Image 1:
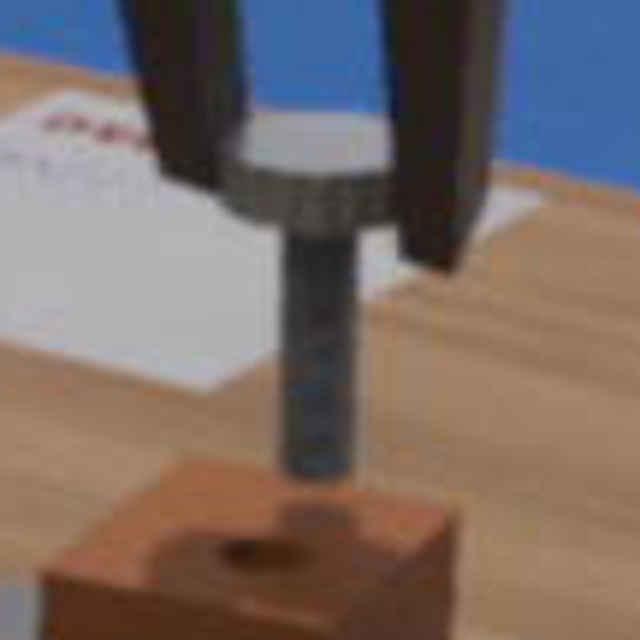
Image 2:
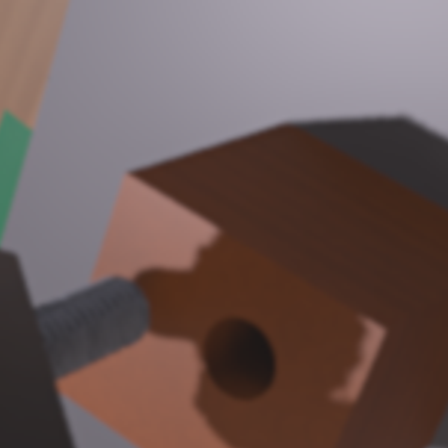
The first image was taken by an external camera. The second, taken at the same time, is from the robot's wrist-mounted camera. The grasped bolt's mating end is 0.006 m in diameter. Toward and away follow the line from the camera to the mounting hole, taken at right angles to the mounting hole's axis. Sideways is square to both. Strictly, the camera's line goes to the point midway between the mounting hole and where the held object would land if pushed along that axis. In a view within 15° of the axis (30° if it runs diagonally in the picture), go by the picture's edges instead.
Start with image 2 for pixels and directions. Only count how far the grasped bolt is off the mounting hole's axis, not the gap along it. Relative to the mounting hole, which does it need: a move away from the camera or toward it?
toward

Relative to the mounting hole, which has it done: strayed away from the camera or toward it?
away

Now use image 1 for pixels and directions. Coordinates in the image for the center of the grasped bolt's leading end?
(315, 473)

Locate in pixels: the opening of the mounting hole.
(264, 554)

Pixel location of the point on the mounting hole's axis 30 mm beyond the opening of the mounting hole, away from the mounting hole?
(284, 150)

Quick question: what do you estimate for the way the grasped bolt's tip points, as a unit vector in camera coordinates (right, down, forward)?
[0.00, 0.93, 0.38]

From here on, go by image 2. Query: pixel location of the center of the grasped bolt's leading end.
(122, 309)

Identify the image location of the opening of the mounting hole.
(239, 359)

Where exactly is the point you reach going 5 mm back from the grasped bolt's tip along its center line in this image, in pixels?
(83, 327)

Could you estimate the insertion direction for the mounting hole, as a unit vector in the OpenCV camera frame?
[0.71, -0.13, 0.69]

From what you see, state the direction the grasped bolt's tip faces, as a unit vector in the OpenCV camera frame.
[0.72, -0.16, 0.68]

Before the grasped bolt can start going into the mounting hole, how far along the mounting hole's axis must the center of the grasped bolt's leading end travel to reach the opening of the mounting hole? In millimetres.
2.7 mm

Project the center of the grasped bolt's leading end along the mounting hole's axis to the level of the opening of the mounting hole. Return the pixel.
(142, 300)

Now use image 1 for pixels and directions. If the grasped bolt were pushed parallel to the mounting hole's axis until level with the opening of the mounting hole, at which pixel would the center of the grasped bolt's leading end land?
(313, 508)

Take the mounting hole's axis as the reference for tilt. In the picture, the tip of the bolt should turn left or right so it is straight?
left

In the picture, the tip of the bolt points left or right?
right
